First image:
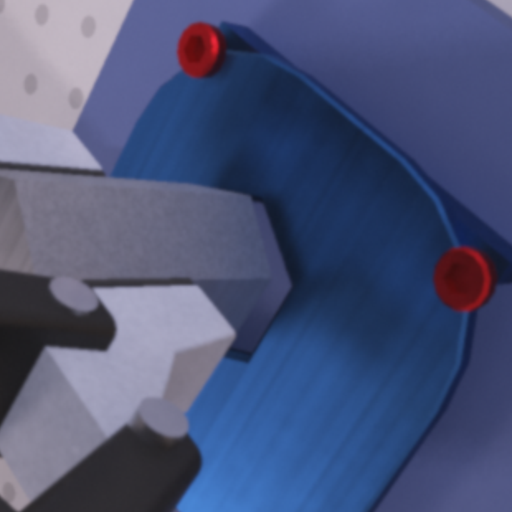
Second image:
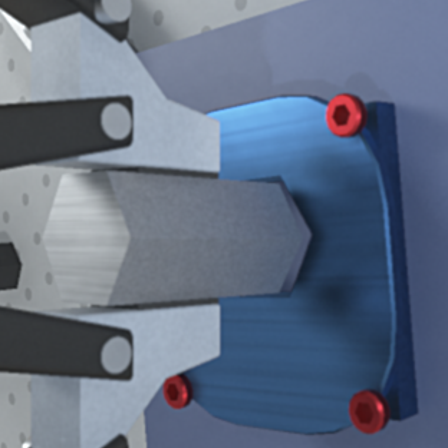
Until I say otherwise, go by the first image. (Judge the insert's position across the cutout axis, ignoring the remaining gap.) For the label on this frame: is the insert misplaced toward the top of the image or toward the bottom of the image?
Top

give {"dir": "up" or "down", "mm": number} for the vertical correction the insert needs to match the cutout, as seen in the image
{"dir": "down", "mm": 2}

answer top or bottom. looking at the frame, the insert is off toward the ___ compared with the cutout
top

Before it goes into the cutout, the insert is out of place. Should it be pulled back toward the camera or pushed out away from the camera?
Pushed out

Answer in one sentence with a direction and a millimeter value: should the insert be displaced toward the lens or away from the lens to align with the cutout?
It should be displaced 1 mm away from the lens.

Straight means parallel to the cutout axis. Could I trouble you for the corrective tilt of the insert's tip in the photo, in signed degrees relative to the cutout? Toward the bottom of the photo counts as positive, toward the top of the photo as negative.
-2°

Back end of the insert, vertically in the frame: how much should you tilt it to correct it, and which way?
2°, down

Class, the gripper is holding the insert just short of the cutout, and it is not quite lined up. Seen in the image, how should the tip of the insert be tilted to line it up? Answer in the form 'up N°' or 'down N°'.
up 2°

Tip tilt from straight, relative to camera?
3° toward the camera.

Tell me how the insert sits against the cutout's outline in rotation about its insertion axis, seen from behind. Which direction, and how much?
Clockwise, 3 degrees
